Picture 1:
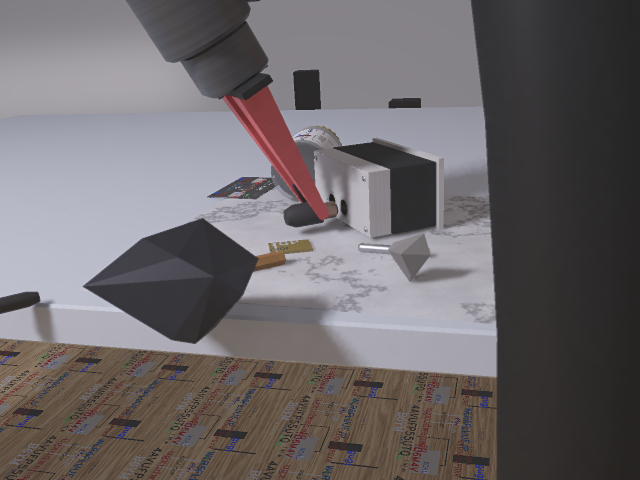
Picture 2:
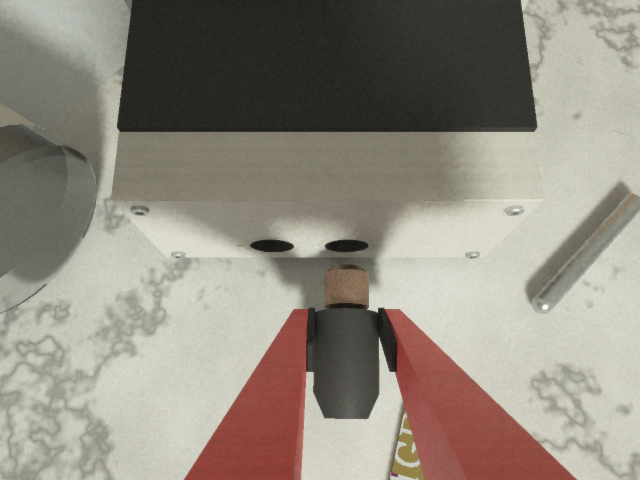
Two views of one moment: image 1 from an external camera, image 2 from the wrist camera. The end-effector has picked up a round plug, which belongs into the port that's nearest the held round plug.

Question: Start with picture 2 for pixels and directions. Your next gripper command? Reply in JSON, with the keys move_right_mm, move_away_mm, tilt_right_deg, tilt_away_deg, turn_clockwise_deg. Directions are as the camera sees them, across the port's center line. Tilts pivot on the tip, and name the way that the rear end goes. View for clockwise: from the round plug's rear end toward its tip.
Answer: {"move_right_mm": 0.0, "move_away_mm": -0.1, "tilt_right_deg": 1, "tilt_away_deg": -1, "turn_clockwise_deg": 0}
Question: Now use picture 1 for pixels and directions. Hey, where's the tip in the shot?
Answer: (336, 208)
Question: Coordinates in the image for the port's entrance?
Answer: (343, 207)
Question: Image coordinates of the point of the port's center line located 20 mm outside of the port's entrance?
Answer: (321, 211)
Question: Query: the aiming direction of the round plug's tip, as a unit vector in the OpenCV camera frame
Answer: [0.92, -0.18, 0.34]
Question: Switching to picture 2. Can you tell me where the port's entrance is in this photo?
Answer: (346, 246)
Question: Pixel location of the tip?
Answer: (346, 268)
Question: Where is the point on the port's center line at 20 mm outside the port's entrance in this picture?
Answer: (347, 310)
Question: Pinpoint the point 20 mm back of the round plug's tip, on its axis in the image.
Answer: (346, 334)
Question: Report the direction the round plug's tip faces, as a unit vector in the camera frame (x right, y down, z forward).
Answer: [0.02, -0.96, 0.29]
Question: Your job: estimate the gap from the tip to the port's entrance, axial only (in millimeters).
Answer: 7.0 mm
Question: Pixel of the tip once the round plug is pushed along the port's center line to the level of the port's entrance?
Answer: (346, 246)
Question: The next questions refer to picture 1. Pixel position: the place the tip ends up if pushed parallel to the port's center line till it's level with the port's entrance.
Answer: (343, 207)
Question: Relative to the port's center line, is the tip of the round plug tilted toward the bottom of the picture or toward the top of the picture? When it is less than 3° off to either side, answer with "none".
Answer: none
